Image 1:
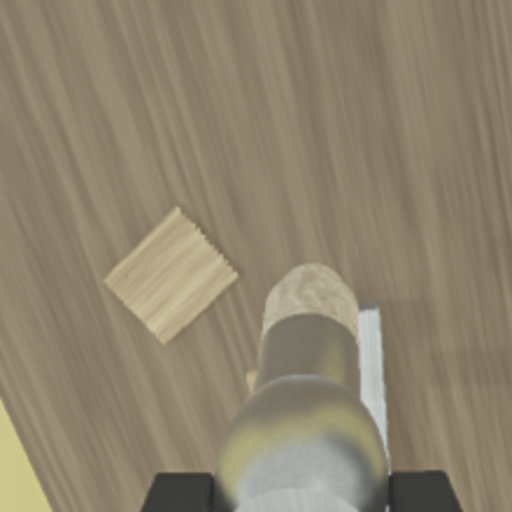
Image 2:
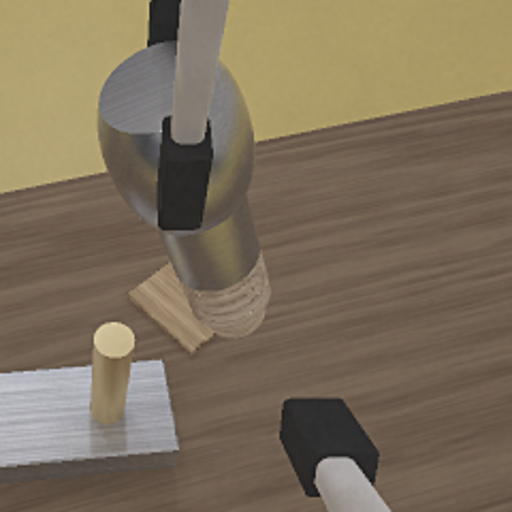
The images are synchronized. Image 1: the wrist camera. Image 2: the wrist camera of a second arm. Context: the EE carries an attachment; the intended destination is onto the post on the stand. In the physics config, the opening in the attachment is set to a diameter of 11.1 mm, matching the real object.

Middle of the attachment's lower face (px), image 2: (236, 313)
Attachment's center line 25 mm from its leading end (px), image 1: (309, 356)
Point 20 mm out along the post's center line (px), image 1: (342, 451)
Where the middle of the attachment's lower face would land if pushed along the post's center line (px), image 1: (312, 292)
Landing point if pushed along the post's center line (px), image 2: (234, 319)
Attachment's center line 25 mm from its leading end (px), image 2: (216, 256)
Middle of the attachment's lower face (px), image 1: (312, 294)
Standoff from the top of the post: 0.29 cm

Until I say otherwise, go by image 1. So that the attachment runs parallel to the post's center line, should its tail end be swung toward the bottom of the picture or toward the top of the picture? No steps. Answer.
Up

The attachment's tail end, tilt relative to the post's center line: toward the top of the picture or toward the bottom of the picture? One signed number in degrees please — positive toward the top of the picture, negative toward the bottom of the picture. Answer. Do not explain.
-22
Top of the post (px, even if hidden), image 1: (338, 424)
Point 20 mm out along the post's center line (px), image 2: (119, 296)

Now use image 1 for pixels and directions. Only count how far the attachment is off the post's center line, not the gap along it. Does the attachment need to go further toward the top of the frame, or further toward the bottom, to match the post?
Further toward the bottom

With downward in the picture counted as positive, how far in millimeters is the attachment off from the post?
-32.5 mm

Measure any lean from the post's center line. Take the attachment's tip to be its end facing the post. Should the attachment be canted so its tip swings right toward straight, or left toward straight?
Left

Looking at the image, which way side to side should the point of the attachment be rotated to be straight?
Left
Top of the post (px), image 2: (114, 339)
